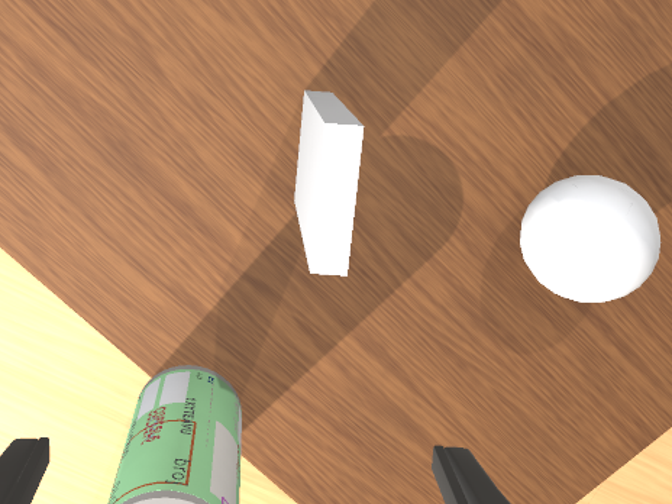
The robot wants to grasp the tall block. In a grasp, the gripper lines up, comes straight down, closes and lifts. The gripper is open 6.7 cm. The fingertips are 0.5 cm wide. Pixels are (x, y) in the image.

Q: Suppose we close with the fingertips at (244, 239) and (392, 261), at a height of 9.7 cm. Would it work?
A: Yes.
